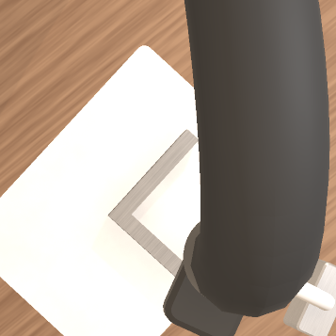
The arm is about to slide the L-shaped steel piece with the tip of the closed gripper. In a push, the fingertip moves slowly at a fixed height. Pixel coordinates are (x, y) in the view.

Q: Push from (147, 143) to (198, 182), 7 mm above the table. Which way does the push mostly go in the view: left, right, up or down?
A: right

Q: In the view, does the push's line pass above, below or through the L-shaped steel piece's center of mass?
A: Above it

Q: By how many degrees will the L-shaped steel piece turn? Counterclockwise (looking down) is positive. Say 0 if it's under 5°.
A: -37
